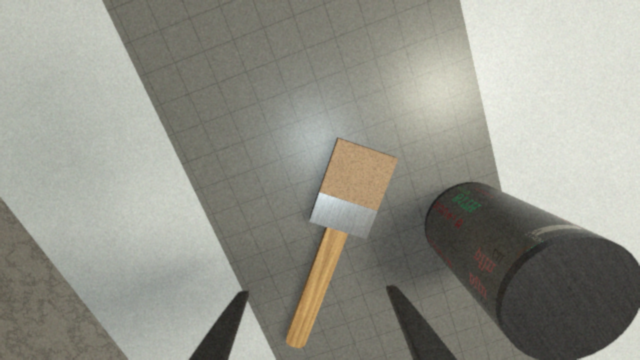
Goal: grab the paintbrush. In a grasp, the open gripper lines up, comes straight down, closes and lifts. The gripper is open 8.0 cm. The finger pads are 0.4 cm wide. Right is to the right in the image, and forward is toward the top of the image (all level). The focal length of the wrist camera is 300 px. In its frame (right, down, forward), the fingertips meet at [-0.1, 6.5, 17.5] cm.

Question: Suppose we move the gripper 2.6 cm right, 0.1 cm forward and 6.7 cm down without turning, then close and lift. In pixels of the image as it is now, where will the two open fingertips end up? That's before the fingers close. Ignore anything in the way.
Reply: [298, 241] and [398, 237]

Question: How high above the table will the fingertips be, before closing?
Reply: 2.1 cm

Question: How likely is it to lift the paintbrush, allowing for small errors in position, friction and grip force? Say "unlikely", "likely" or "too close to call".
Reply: unlikely

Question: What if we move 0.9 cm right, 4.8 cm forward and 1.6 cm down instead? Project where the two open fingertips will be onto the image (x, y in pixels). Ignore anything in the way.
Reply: [265, 204] and [398, 200]

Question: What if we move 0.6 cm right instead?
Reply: [259, 292] and [396, 287]

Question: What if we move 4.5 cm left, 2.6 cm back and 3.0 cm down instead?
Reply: [195, 300] and [310, 296]

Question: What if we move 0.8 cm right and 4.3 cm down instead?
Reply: [271, 256] and [382, 252]
